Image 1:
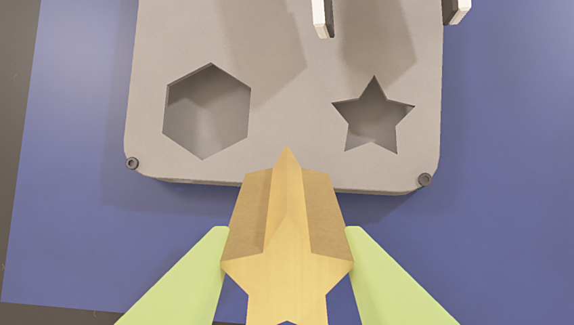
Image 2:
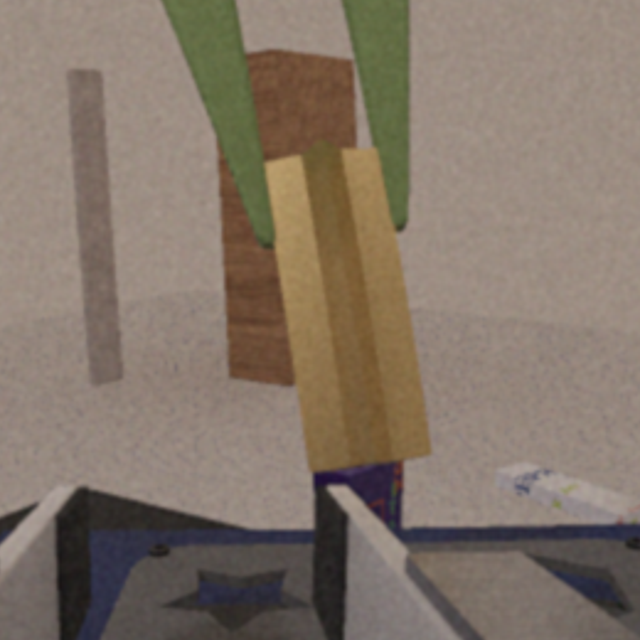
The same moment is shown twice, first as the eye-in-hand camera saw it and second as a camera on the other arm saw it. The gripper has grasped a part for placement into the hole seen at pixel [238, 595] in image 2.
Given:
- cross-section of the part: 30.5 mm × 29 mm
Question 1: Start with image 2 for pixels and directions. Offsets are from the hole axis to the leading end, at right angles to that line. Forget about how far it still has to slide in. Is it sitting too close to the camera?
No
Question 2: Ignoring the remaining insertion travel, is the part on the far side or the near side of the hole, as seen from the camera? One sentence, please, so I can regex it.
It is on the far side.
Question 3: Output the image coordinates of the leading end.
[369, 464]
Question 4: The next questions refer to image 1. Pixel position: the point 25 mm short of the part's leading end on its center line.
[287, 207]
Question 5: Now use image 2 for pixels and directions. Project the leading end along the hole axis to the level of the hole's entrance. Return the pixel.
[368, 539]
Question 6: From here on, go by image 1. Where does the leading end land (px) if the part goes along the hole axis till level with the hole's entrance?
[292, 190]
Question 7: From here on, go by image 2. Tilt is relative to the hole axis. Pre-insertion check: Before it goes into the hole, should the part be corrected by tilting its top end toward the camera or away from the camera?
Its top end should be tilted 20.4° toward the camera.
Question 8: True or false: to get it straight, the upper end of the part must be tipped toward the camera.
True
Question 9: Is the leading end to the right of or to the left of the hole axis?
right
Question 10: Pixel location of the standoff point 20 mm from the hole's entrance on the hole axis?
[234, 512]
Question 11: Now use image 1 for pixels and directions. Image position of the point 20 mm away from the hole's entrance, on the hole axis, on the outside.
[375, 105]
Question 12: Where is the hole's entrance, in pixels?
[372, 117]
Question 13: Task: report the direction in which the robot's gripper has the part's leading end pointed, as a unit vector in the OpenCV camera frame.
[0.00, -0.22, 0.98]
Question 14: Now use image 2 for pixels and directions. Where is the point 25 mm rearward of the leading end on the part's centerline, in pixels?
[354, 365]
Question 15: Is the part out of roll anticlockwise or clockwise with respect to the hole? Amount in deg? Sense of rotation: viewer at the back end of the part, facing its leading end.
2.8 deg anticlockwise
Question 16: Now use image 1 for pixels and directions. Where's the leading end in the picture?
[287, 186]
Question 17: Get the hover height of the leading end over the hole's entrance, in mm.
20.0
